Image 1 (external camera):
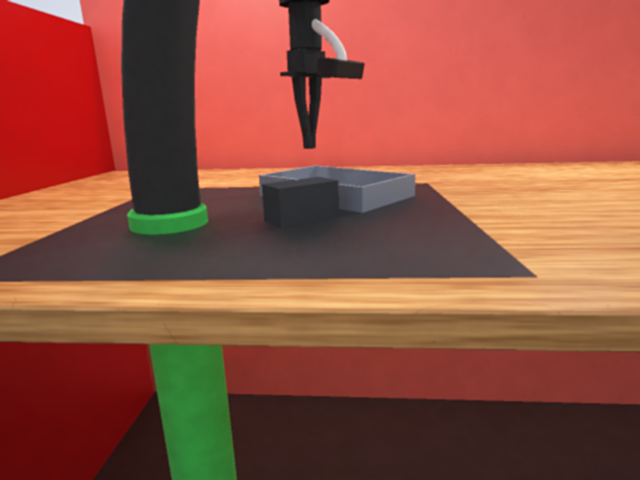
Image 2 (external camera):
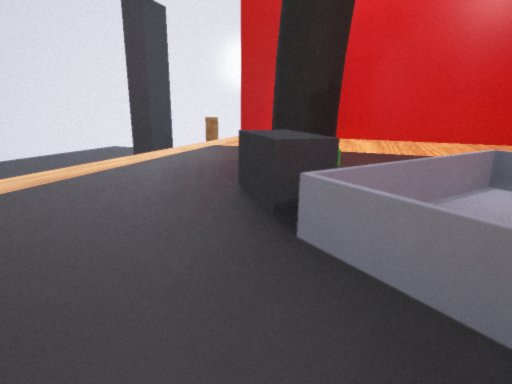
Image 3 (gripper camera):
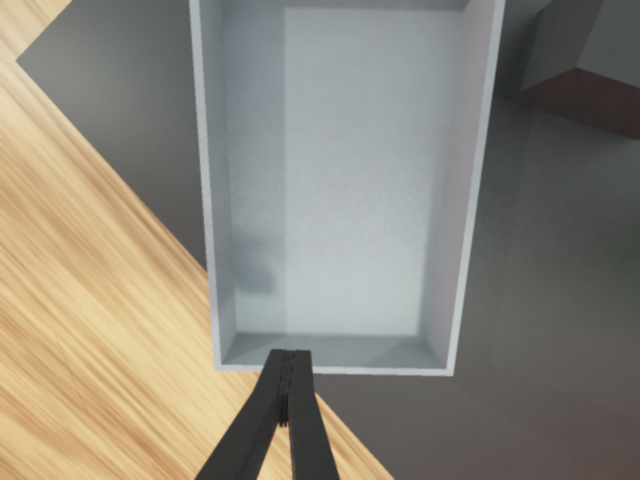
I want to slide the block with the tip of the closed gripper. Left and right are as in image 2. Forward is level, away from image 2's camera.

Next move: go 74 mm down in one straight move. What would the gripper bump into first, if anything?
The tray
